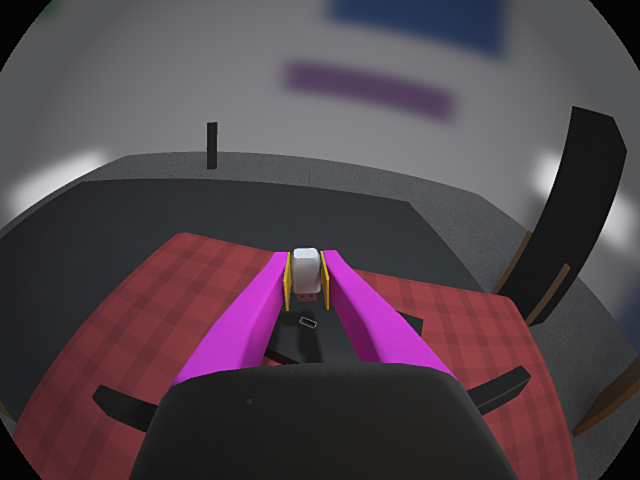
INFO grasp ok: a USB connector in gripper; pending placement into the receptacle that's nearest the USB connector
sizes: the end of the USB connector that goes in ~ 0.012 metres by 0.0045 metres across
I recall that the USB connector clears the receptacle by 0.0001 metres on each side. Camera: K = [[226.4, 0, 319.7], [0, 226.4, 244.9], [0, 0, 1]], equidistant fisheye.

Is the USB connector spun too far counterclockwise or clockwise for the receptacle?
Counterclockwise
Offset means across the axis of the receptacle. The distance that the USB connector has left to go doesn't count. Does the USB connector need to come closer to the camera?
No.
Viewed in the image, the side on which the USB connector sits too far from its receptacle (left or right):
Left
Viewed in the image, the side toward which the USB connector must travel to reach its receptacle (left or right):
Right
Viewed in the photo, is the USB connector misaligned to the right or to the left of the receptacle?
Left
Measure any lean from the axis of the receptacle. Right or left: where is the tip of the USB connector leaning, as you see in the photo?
right
